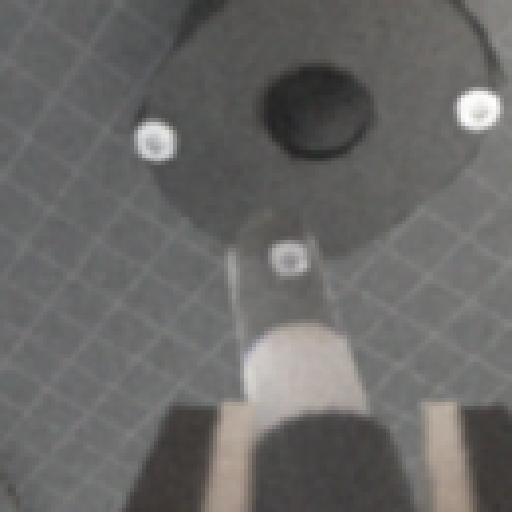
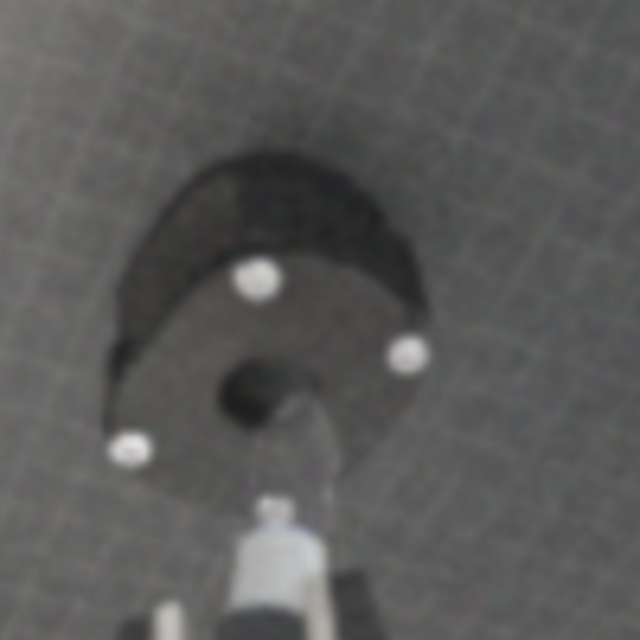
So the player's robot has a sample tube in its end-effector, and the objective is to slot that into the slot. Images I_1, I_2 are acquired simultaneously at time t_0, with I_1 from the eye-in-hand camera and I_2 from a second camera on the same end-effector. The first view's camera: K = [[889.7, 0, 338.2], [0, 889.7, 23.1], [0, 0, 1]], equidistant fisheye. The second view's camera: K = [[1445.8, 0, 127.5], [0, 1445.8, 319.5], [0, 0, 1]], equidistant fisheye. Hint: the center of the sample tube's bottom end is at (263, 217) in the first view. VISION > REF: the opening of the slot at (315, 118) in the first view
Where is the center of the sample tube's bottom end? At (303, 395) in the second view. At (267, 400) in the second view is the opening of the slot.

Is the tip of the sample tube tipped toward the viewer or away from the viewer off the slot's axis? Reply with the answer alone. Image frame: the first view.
Away
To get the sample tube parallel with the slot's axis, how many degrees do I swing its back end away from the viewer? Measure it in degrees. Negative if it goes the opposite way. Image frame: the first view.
3
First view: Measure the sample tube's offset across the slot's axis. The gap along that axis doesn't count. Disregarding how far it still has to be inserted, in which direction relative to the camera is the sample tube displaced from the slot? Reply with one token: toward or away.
away
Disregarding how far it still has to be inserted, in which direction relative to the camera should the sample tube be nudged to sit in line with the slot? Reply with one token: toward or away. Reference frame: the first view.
toward
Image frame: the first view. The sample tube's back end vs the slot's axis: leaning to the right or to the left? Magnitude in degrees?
Right, 10°
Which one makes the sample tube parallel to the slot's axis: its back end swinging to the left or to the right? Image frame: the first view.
Left
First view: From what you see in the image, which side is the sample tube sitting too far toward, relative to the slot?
The left
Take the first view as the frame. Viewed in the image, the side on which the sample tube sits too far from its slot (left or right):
Left
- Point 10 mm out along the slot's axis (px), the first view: (312, 165)
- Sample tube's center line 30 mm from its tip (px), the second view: (274, 609)
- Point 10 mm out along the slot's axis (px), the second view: (273, 456)
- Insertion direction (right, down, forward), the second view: [0.01, -0.57, 0.82]
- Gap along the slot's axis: 9 mm
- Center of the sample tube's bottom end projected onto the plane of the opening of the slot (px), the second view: (296, 346)
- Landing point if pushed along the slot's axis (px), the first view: (270, 172)
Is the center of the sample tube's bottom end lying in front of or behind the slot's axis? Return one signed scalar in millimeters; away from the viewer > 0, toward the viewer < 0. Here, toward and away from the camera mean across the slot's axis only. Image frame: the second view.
-7
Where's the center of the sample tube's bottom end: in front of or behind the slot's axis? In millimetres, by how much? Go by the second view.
In front, 7 mm
